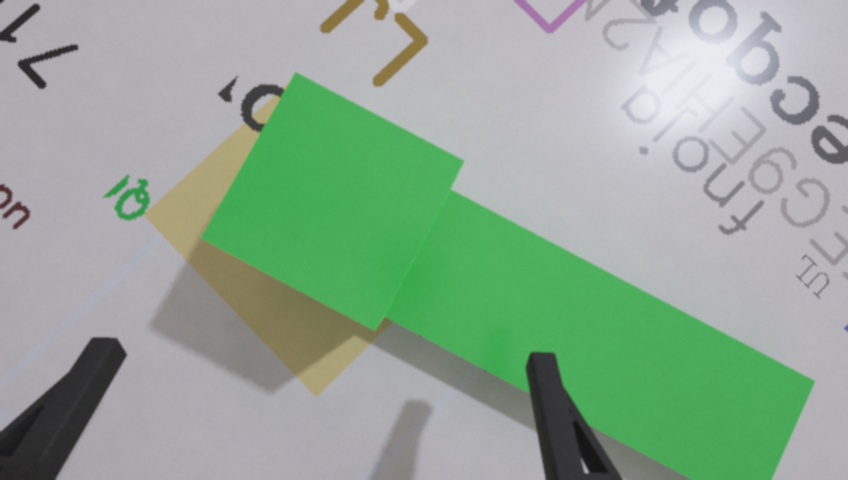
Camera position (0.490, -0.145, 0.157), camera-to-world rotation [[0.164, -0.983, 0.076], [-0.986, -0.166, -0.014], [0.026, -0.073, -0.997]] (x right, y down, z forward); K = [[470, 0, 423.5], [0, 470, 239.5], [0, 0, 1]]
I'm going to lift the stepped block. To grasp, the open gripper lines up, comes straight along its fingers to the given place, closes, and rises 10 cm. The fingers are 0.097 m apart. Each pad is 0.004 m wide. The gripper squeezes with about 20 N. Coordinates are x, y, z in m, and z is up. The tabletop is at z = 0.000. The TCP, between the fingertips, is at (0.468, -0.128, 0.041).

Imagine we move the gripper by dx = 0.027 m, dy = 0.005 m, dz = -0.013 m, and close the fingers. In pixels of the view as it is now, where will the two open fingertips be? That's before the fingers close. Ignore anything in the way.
(157, 236) and (513, 250)

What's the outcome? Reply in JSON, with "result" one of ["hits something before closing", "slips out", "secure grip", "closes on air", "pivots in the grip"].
{"result": "secure grip"}
